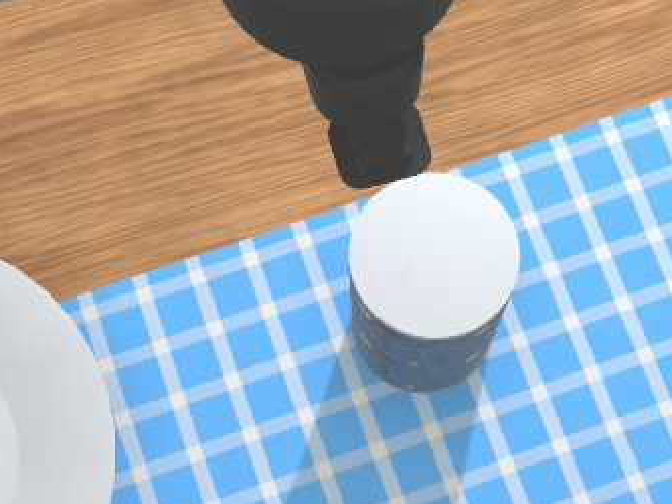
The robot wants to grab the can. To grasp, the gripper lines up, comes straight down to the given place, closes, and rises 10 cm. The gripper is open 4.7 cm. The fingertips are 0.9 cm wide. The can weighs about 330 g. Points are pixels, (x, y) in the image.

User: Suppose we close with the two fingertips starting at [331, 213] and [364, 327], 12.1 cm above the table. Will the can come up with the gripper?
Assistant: No.
